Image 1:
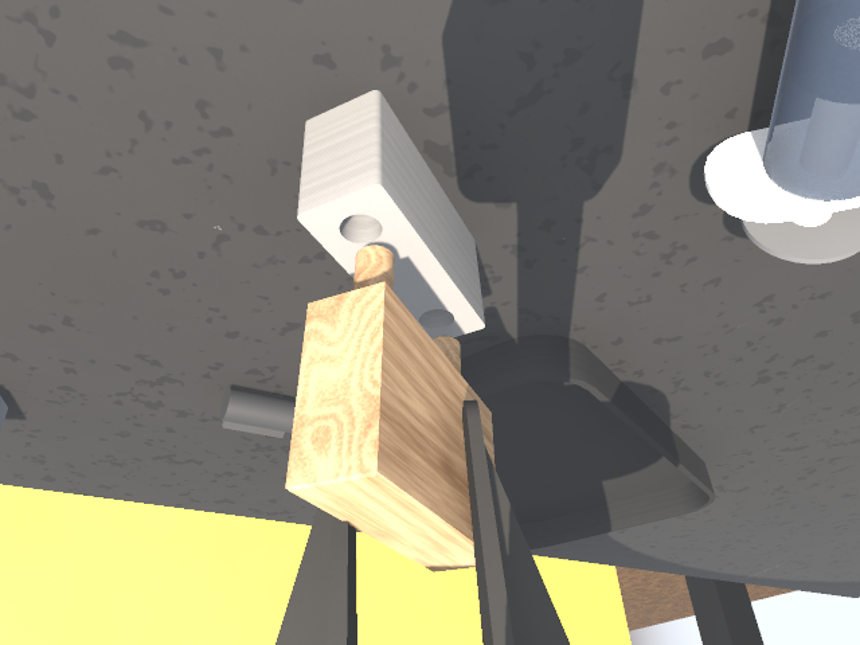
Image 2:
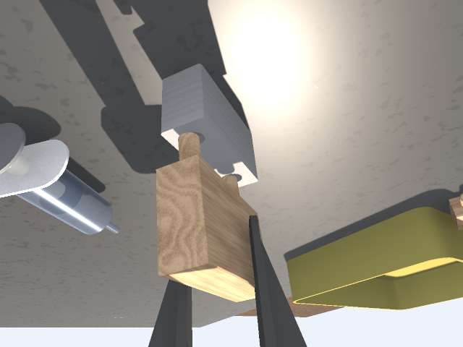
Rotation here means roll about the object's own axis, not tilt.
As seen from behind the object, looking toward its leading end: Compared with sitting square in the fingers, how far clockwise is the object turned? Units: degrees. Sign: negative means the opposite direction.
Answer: -24

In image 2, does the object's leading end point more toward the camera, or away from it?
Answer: Away

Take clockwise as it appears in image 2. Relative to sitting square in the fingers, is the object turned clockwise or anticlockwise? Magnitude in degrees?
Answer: Anticlockwise, 24°

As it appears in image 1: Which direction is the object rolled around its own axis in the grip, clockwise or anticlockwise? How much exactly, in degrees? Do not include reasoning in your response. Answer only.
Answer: Anticlockwise, 24°
